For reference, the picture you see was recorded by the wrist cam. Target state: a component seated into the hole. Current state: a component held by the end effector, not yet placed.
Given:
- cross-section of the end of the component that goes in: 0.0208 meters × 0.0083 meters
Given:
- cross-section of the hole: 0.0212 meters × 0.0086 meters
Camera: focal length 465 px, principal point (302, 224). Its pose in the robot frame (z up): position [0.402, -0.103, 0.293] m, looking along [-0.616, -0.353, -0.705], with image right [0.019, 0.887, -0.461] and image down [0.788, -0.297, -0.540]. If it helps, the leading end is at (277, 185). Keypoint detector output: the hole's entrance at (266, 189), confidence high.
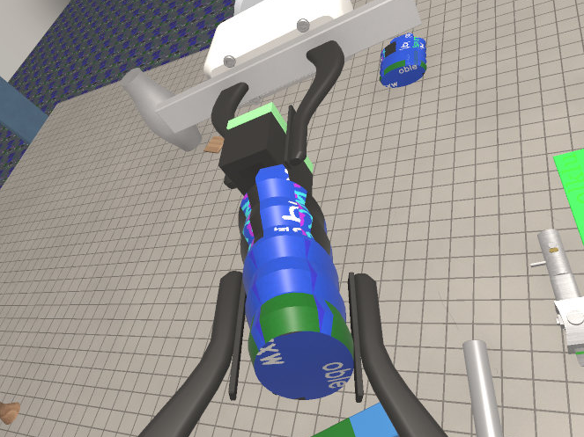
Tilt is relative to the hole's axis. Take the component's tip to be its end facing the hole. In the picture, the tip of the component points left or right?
left

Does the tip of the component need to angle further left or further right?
Further right

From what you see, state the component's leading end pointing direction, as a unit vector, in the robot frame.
[-0.99, -0.12, 0.04]

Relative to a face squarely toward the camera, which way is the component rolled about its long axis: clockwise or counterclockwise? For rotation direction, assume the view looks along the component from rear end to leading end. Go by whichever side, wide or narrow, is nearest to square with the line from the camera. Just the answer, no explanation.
counterclockwise

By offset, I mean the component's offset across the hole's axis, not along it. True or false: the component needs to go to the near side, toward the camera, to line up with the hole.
False

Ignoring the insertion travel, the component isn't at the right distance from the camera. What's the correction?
Move it farther from the camera.

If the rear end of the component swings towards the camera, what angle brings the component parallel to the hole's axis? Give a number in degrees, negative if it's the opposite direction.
1

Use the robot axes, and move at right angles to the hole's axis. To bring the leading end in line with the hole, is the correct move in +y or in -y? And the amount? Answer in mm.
-y, 10.5 mm

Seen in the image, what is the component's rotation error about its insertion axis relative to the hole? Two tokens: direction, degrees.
clockwise 18

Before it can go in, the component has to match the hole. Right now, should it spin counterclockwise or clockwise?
counterclockwise

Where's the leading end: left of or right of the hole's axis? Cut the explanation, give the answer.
right

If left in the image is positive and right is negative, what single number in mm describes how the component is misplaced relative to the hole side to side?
-2.8 mm

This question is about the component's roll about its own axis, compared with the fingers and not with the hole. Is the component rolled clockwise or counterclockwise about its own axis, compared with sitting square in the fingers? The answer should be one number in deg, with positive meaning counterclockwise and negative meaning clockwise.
10

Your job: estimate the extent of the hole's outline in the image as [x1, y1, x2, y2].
[237, 162, 294, 214]

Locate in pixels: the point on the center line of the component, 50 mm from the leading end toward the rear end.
(303, 357)

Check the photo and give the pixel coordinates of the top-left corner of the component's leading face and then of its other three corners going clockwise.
(260, 169), (282, 164), (292, 201), (271, 205)

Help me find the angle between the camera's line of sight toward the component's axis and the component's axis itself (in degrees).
46°

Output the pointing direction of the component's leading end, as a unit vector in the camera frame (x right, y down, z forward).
[-0.15, -0.77, 0.62]

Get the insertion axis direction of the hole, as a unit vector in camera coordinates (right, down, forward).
[0.03, -0.75, 0.66]

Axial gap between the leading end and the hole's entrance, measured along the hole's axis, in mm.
12.6 mm

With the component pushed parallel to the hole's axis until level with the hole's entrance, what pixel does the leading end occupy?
(280, 155)

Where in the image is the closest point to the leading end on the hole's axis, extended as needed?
(263, 219)
